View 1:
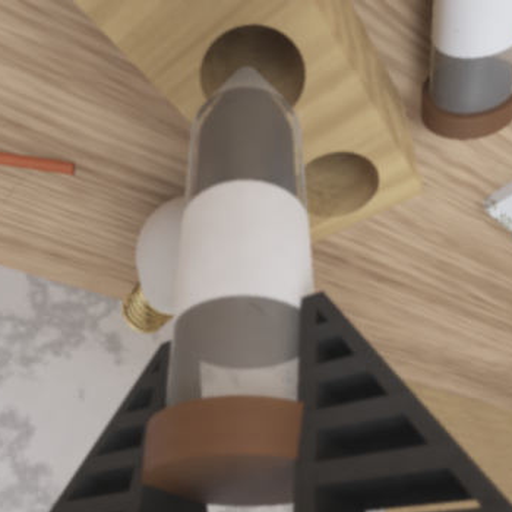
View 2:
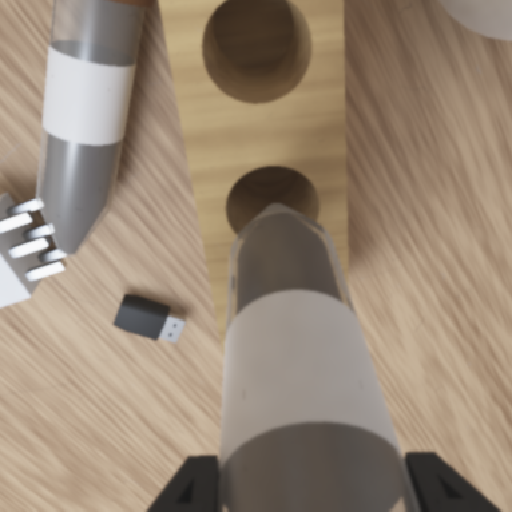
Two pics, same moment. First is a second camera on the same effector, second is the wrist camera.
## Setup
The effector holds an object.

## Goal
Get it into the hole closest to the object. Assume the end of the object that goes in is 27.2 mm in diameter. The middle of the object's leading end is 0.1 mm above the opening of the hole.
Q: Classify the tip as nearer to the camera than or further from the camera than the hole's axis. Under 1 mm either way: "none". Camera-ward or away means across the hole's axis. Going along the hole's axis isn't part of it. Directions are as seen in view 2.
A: further
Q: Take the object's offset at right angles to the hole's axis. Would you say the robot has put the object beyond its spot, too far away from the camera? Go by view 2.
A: Yes
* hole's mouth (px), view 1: (252, 79)
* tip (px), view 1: (246, 78)
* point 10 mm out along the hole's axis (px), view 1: (252, 103)
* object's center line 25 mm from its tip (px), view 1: (246, 140)
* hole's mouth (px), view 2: (272, 209)
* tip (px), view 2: (276, 212)
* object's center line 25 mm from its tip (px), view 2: (282, 260)
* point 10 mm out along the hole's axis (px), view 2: (274, 226)
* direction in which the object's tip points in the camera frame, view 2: [-0.01, -0.43, 0.90]
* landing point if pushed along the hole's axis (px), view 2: (276, 212)
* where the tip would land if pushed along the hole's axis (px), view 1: (246, 78)
